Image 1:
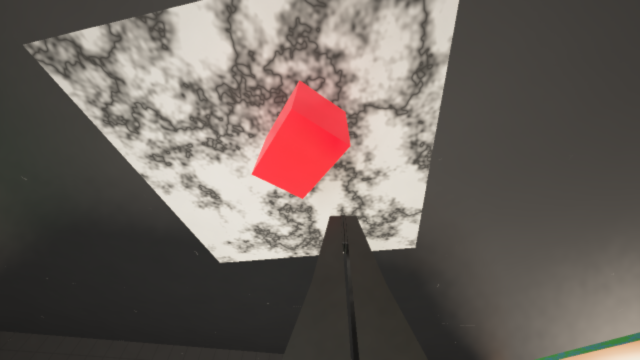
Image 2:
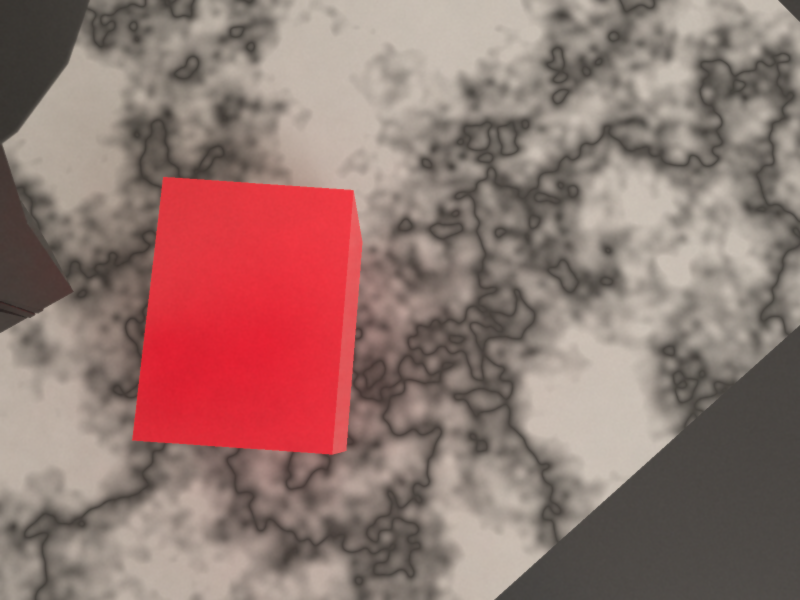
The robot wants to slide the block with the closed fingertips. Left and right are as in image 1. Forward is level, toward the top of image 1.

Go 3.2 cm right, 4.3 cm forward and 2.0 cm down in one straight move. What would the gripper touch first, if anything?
Nothing
